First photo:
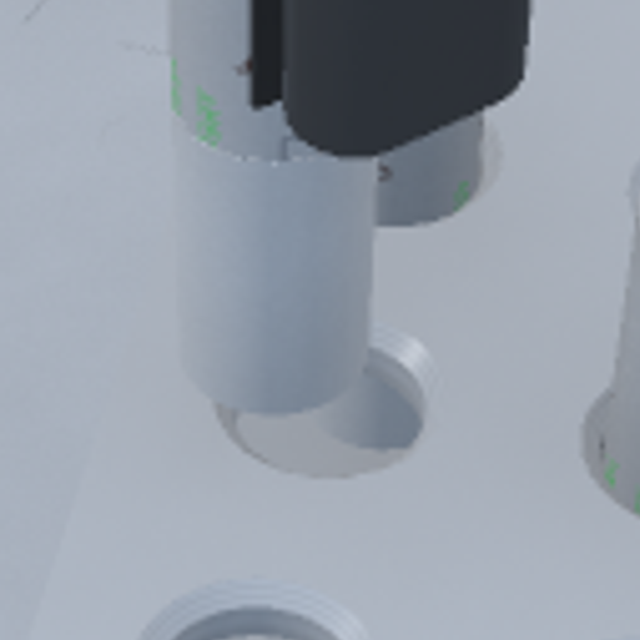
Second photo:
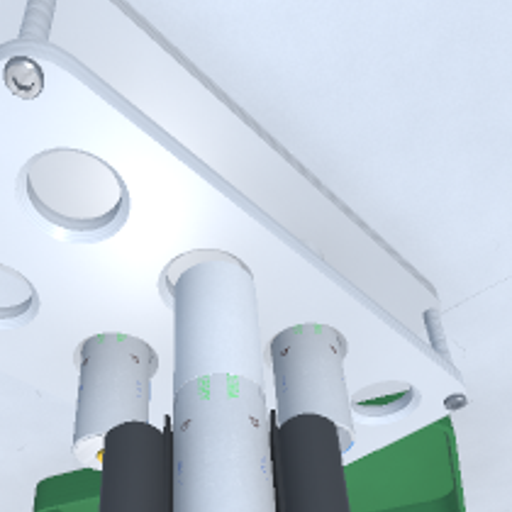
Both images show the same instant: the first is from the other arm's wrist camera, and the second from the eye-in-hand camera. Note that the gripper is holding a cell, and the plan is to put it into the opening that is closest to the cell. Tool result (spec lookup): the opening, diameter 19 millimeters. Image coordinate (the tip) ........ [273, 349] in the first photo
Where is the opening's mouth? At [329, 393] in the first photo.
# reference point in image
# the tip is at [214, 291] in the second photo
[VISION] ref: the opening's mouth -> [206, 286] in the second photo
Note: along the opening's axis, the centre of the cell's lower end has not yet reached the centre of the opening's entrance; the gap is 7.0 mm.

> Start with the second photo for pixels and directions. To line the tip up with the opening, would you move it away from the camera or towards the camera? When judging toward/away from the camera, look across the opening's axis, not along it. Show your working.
The second photo: tip at [214, 291], opening at [206, 286]
The first photo: tip at [273, 349], opening at [329, 393]
Let g be the gap along the axis, d the offset away from the second photo's camera, and s the offset to the right in the second photo
s ≈ 2.0 mm
In the second photo it looks 1.0 mm out along the axis: 0.69 g + 0.72 d - 0.01 s = 1.0
In the first photo it looks -5.5 mm across the axis (right is positive): 0.82 d - 0.57 s = -5.5
Solving: g = 7.0 mm, d = -5.3 mm
=> Away
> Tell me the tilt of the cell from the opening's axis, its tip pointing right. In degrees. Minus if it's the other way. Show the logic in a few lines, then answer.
Tip at [214, 291]
50 mm back along its center line: [223, 486]
If it were straight, that would be at [223, 486]
The difference has a component of 0.0 px left
At about 5.46 px/mm, that's 0.0 / 5.46 = 0.0 mm
Its tail end leans asin(0.0 / 50) = 0° that way
=> 0
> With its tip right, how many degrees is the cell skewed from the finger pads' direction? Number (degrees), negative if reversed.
0
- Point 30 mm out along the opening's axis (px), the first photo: [337, 153]
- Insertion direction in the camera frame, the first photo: [0.03, 0.59, 0.80]
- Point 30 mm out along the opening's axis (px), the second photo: [209, 387]
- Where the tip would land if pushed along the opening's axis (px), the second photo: [214, 269]
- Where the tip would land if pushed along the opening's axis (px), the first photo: [273, 402]
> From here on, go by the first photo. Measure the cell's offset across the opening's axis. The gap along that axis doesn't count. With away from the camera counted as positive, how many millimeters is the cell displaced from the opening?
-1.3 mm
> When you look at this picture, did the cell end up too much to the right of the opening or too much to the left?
left
